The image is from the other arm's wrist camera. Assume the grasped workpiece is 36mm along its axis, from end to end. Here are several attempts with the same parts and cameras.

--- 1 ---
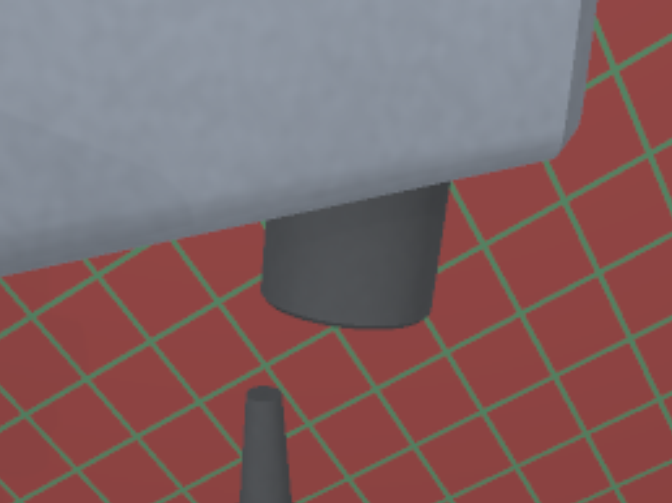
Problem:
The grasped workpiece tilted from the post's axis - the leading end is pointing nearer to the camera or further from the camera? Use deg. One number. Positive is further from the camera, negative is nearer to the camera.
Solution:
-6

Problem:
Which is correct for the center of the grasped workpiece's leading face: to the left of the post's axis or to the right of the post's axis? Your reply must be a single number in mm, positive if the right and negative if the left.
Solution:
4.5

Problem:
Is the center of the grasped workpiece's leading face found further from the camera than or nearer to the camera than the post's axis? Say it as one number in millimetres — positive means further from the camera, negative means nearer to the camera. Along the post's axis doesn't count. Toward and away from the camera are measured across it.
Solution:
1.0

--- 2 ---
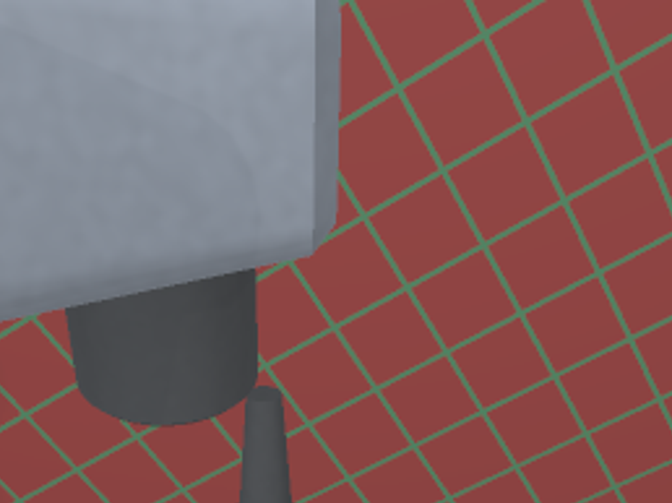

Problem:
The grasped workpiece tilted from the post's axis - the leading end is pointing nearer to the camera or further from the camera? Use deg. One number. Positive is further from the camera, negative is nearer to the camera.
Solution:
8

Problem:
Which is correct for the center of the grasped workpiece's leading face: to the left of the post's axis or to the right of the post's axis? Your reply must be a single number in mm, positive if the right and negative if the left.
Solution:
-5.2

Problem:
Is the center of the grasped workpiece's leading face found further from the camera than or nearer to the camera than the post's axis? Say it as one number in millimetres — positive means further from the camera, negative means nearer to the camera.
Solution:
-3.6

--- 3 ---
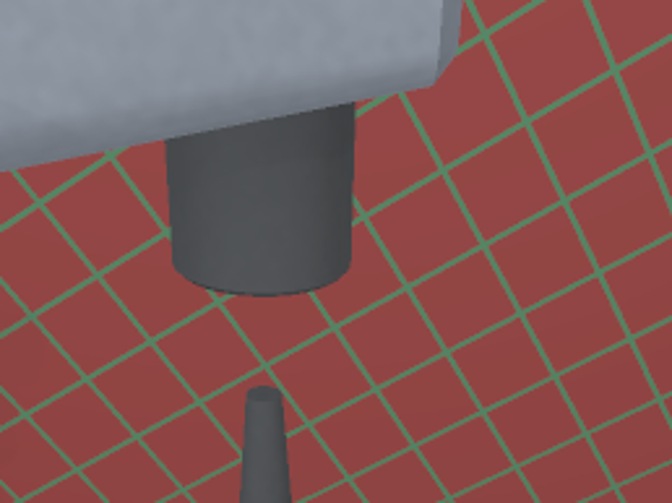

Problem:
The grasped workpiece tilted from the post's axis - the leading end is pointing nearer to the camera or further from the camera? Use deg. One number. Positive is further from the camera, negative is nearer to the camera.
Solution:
0

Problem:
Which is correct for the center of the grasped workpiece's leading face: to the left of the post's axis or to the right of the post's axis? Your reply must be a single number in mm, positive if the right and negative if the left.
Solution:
0.0

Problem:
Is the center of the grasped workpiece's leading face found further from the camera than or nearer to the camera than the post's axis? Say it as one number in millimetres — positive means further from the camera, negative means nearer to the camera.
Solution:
0.0
